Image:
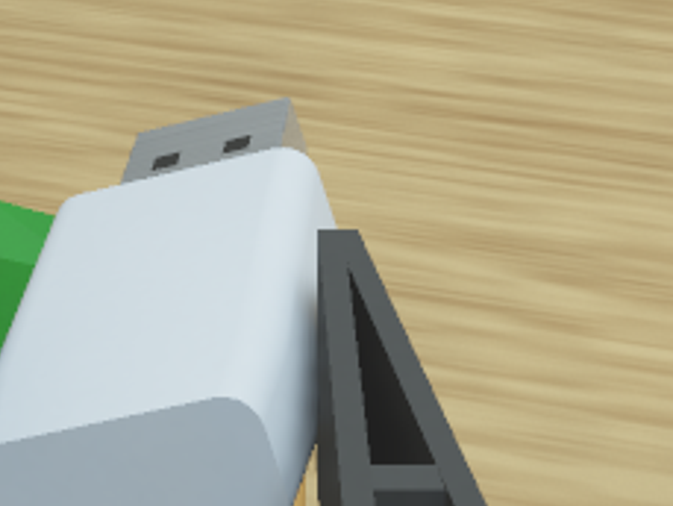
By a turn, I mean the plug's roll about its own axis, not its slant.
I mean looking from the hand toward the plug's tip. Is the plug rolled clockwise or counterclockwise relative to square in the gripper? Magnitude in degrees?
17.9° counterclockwise
